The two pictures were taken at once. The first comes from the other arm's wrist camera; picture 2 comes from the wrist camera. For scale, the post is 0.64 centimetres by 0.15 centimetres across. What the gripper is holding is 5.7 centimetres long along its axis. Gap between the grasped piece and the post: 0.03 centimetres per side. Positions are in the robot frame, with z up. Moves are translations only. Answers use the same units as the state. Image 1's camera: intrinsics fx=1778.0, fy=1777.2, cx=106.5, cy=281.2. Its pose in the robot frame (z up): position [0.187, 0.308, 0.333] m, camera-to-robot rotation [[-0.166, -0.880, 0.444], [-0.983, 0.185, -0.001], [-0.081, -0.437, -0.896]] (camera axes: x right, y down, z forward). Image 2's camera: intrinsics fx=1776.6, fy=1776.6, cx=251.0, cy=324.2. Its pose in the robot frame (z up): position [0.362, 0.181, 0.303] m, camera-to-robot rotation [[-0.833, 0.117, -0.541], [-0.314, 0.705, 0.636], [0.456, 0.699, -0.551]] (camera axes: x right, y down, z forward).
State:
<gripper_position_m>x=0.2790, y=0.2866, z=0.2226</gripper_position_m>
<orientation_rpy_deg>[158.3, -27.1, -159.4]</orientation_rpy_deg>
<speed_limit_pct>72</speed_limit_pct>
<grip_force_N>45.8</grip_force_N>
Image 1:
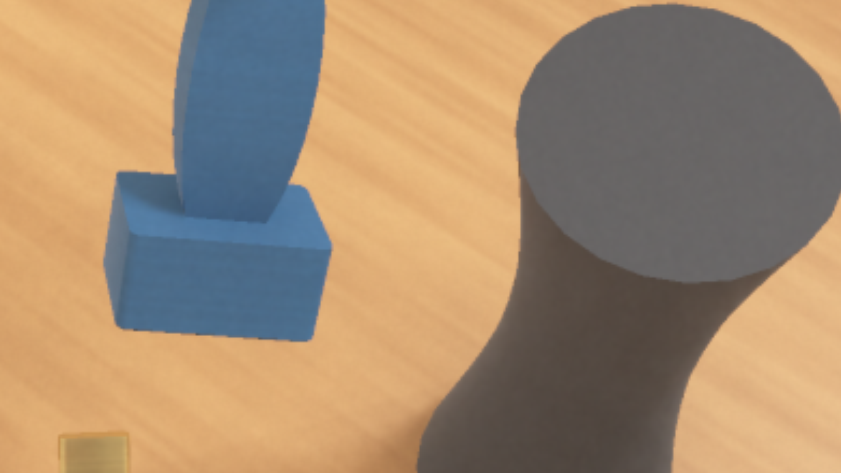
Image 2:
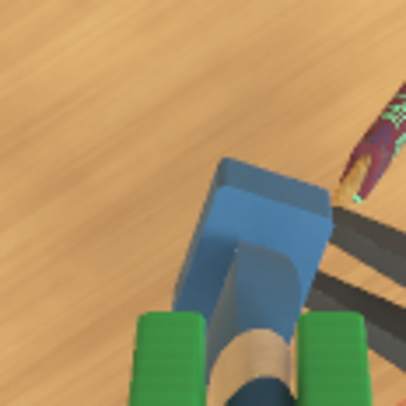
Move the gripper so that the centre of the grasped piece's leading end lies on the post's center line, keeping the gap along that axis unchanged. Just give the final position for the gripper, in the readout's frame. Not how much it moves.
x=0.2781, y=0.2967, z=0.2264
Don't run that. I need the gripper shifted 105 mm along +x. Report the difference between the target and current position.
x=0.1050, y=0.0000, z=0.0000
